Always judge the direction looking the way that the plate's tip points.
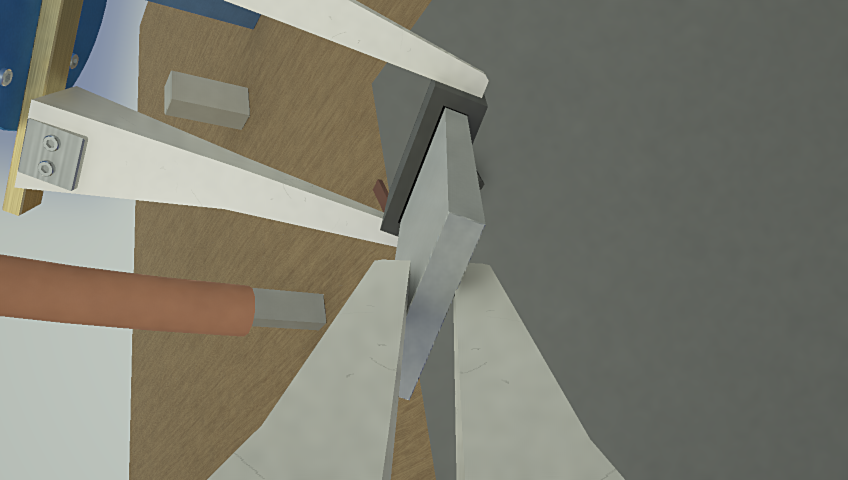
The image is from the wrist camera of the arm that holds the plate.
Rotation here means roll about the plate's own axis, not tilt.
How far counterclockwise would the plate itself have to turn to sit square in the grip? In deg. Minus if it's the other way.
19
